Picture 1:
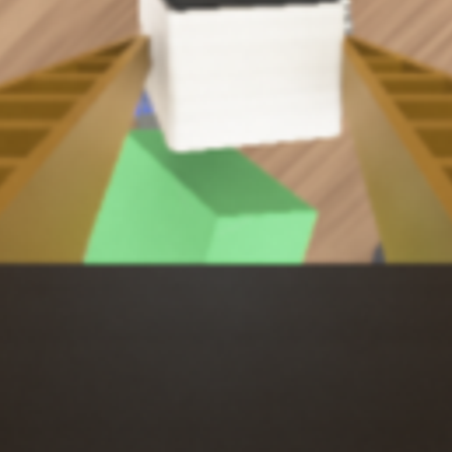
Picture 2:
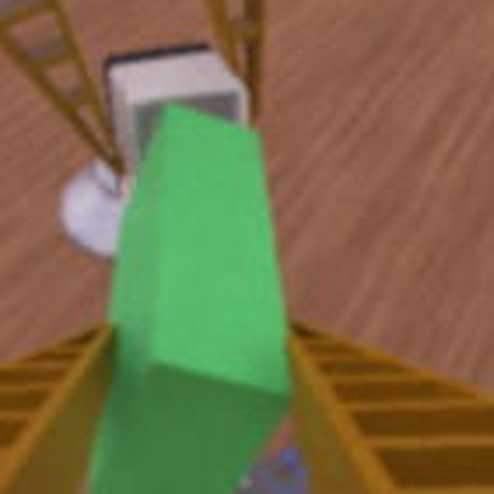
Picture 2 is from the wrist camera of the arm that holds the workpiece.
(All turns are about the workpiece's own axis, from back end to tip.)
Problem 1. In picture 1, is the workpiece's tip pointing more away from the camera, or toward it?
toward
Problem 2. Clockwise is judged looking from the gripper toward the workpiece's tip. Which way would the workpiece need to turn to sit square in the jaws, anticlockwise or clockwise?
anticlockwise
